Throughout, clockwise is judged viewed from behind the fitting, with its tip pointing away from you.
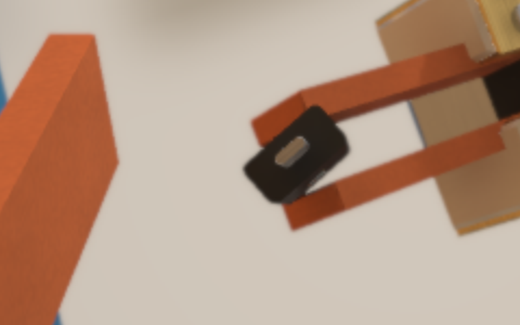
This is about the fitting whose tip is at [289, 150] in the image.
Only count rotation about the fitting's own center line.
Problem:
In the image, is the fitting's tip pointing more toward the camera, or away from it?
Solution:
toward
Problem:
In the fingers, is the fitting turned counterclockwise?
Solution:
no
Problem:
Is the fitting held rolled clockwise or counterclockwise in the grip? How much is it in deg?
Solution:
20° clockwise
